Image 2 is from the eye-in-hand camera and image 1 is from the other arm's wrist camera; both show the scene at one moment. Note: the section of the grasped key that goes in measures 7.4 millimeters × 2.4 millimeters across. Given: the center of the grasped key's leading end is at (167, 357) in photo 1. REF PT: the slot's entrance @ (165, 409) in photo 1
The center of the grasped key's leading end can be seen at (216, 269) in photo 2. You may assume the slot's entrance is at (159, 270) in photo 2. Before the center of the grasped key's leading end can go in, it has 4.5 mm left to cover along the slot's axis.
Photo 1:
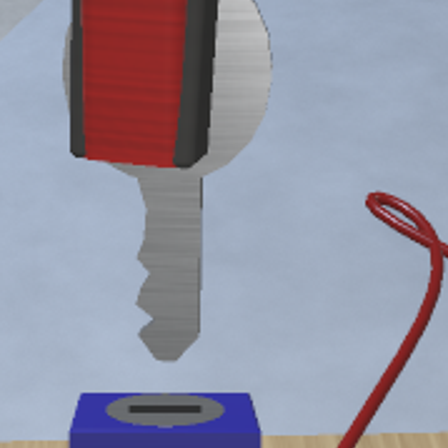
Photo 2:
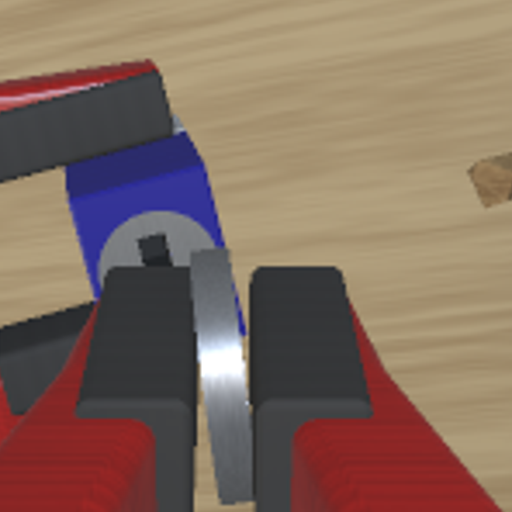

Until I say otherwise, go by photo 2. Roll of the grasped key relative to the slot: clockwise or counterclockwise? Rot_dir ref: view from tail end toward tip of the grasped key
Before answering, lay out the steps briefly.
Across its tip, its midline runs from (205, 270) to (227, 268)
Matched to the slot, that would run from (205, 272) to (227, 266)
So it's rolled about 7° clockwise
Answer: Clockwise
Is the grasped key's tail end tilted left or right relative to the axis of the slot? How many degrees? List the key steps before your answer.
Tip at (216, 269)
30 mm back along its center line: (224, 370)
If it were straight, that would be at (257, 362)
The difference has a component of 33.6 px left
At about 11.54 px/mm, that's 33.6 / 11.54 = 2.9 mm
Its tail end leans asin(2.9 / 30) = 6° that way, so its tip points right
Answer: Left, 6°
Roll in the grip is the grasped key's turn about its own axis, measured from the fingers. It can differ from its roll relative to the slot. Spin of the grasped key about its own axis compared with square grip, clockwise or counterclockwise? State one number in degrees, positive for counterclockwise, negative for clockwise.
7
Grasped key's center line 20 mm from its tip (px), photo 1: (167, 181)
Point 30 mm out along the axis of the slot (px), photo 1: (165, 127)
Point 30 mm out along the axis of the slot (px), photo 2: (186, 360)
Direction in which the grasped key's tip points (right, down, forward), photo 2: [-0.04, -0.22, 0.97]
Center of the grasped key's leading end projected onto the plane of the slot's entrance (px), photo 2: (211, 258)
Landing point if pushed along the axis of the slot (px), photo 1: (167, 395)
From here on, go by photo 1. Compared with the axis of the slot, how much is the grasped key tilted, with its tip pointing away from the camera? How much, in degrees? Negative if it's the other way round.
6
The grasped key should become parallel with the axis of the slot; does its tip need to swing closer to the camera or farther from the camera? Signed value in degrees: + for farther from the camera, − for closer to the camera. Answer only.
-6
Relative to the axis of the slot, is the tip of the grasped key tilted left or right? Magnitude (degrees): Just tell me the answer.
0°
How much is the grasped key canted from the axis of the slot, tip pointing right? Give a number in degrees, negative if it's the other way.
0
